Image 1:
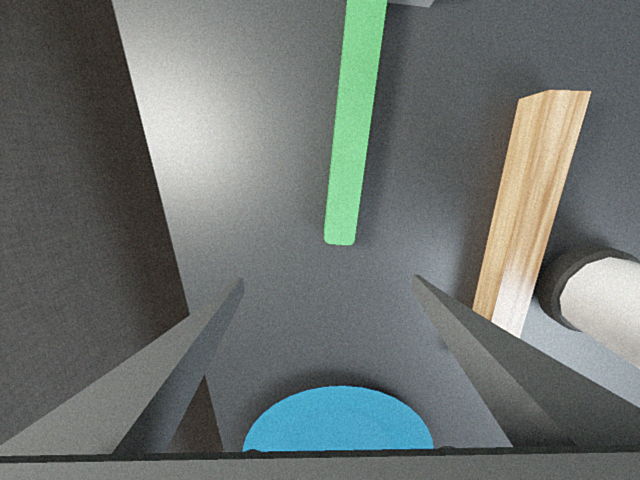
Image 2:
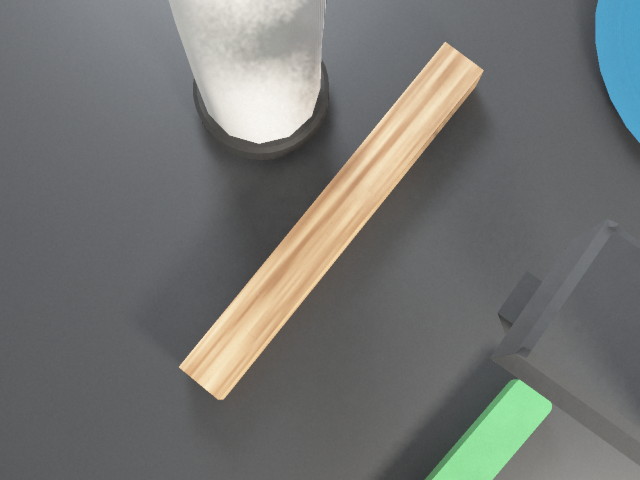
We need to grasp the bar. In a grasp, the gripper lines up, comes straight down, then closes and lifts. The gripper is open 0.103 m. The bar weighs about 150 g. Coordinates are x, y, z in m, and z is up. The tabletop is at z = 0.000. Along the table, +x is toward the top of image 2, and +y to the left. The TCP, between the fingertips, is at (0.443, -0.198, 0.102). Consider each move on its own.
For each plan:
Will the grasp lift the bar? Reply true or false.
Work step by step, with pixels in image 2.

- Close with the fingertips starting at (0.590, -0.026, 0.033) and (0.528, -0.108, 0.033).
Open fingertips: (276, 167) and (408, 264)
Their height above the table: 0.033 m
Way in: clear.
Between the pads: nothing. They close 0.002 m short of it.
Answer: false

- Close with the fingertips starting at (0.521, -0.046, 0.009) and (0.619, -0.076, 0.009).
Open fingertips: (307, 279) and (354, 132)
Their height above the table: 0.009 m
Way in: a finger hits the bar at (313, 277).
Answer: false

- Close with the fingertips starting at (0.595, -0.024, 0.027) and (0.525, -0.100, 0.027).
Open fingertips: (273, 160) and (393, 269)
Their height above the table: 0.027 m
Way in: clear.
The fingers overlap it by 0.004 m from their tips.
Width at the pads: 0.031 m
Once gripped, the pads press on it head-on.
Weight: about 150 g
Center of mass: (335, 219), 0.000 m horizontally from the middle of where it's gripped
The pads can hold that.
Answer: true

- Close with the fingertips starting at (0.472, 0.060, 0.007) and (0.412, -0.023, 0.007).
Open fingertips: (140, 356) and (270, 454)
Their height above the table: 0.007 m
Way in: clear.
Between the pads: nothing. They close 0.004 m to the side of it.
Answer: false

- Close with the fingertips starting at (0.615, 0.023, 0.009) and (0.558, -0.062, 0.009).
Open fingertips: (204, 138) and (333, 223)
Their height above the table: 0.009 m
Way in: a finger hits the bar at (337, 211).
Answer: false
